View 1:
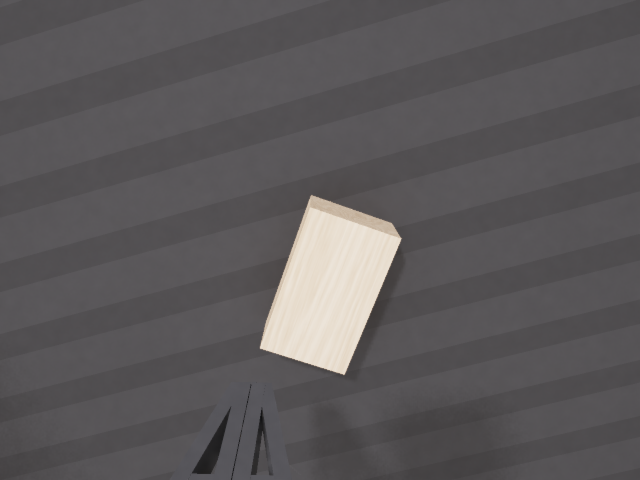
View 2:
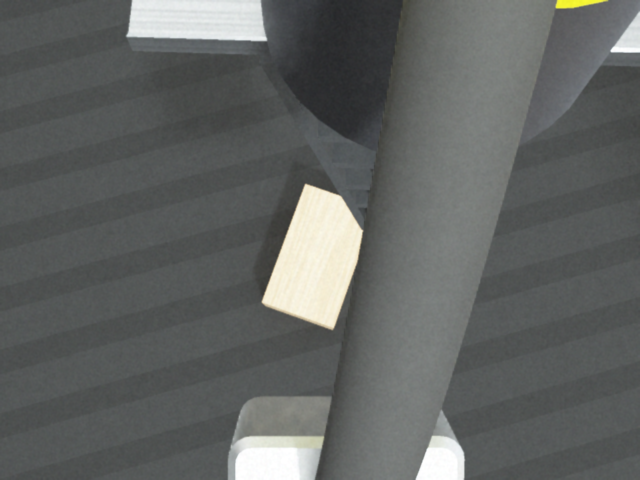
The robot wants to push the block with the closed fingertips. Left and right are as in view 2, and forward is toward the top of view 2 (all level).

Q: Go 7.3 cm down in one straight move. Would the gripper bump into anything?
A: Yes
